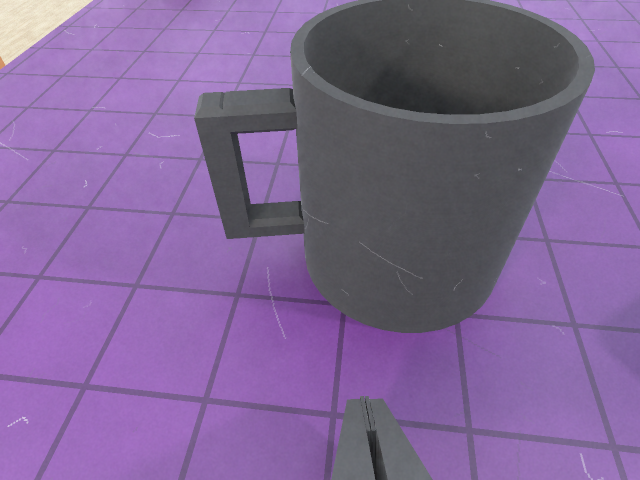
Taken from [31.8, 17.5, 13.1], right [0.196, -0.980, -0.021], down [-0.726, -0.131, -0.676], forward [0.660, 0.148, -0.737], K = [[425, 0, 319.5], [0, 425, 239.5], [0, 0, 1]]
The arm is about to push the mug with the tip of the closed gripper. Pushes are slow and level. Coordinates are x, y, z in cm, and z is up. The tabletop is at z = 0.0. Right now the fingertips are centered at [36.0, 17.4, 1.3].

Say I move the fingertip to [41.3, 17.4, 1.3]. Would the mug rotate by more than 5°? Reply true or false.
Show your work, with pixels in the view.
The push goes from [364, 425] to [382, 272].
In the view, it goes mostly up.
The center of mass is at [393, 184]. Projected to the push's height, it's at [387, 229].
The push's line passes through the center of mass.
Pushing up, through the center of mass, slides it with almost no turn.
Answer: false
